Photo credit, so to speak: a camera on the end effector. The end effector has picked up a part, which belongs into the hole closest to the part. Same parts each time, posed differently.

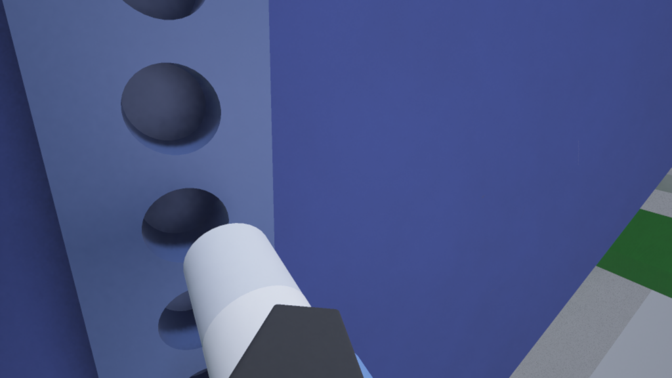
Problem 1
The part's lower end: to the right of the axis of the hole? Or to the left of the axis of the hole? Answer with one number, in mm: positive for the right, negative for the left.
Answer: +5.3
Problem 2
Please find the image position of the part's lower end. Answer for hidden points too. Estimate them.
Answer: (228, 257)
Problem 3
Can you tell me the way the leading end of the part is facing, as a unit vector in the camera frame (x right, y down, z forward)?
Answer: [-0.50, -0.42, 0.76]
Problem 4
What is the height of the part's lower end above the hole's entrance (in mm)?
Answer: 21.3 mm

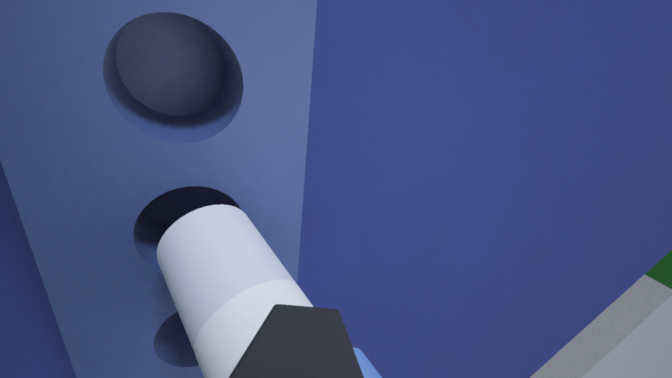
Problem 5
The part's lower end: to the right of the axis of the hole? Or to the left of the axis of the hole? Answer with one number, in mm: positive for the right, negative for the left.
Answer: +2.2
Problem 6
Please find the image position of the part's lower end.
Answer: (205, 239)
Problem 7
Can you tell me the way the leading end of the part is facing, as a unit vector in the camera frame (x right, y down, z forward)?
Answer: [-0.59, -0.55, 0.60]
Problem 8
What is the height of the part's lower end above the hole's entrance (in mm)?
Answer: 2.6 mm

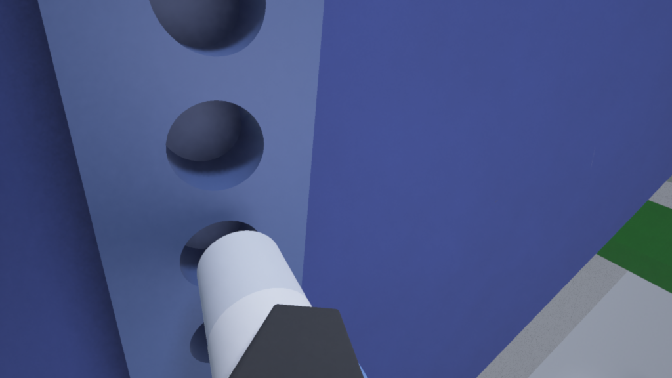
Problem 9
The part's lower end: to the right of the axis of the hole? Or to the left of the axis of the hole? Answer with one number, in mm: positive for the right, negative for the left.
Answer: +2.7
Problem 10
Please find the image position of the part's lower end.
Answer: (240, 264)
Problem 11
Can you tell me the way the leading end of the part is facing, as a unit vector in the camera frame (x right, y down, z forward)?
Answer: [-0.43, -0.37, 0.82]
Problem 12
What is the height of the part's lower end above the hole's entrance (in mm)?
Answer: 12.6 mm

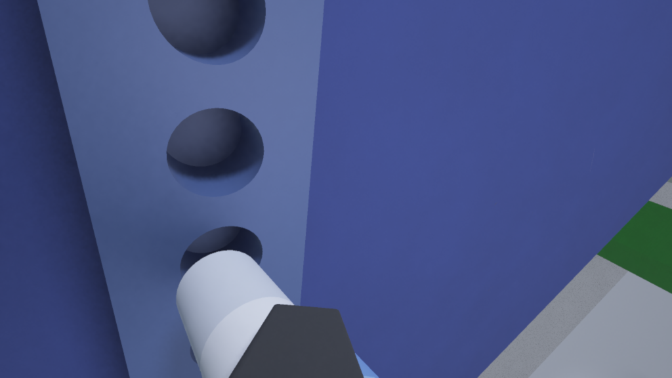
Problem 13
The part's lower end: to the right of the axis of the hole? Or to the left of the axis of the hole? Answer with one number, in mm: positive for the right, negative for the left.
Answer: -3.0
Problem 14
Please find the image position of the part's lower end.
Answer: (220, 287)
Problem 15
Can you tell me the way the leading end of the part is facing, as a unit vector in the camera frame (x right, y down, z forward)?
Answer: [-0.57, -0.25, 0.79]
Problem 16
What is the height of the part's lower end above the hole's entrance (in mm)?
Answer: 13.3 mm

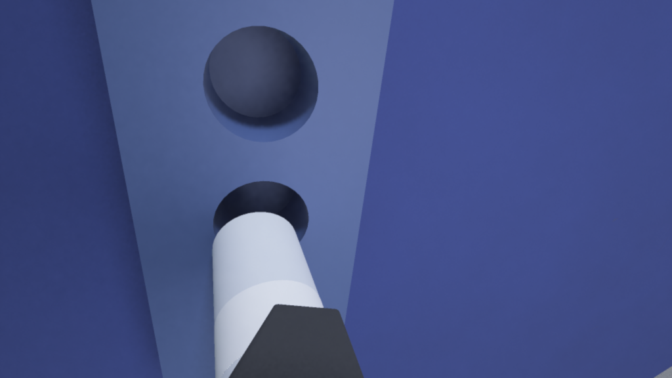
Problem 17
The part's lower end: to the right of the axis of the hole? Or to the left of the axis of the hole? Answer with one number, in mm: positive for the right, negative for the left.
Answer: -2.2
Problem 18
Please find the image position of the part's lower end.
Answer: (255, 244)
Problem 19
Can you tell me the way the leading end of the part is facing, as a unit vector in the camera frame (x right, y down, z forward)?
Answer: [-0.32, -0.49, 0.81]
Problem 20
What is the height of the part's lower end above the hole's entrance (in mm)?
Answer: 1.3 mm
